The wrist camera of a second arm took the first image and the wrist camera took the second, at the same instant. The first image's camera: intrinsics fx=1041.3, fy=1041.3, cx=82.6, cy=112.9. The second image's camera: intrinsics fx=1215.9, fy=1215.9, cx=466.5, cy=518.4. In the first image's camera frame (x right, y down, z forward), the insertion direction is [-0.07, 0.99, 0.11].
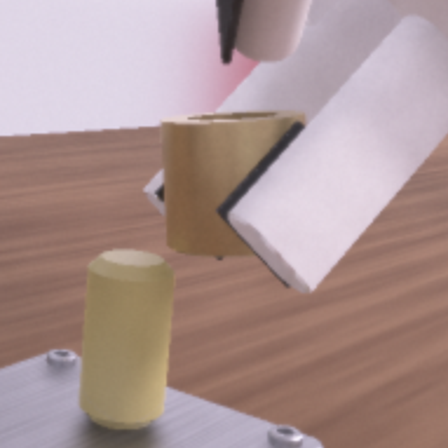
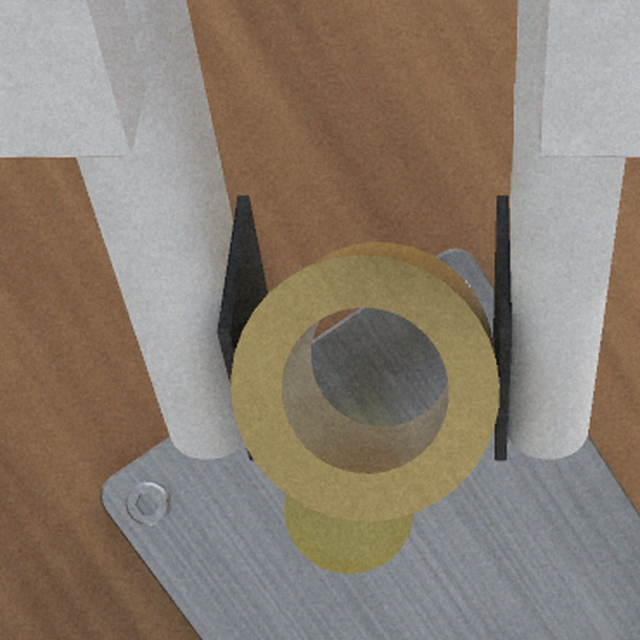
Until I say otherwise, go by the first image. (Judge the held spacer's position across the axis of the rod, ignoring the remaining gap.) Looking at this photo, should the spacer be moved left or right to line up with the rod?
It should be moved left.

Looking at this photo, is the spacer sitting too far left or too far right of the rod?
It's sitting too far right.

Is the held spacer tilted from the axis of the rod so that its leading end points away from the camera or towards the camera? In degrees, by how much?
2° towards

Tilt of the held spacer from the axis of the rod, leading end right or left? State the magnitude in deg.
8° right

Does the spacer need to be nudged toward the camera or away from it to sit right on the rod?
Toward it

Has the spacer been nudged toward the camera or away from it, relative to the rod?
Away from it
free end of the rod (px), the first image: (132, 257)
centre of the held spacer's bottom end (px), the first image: (238, 242)
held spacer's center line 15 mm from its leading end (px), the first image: (233, 152)
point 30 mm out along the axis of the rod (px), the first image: (146, 75)
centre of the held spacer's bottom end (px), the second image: (381, 357)
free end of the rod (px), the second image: (349, 513)
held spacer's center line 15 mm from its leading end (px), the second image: (370, 381)
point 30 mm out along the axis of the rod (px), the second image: (346, 570)
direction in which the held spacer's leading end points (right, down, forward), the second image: [0.00, -0.27, 0.96]
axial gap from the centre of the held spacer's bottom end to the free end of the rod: 3.3 mm
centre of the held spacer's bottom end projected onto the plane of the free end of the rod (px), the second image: (380, 356)
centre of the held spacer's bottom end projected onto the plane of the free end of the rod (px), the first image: (236, 262)
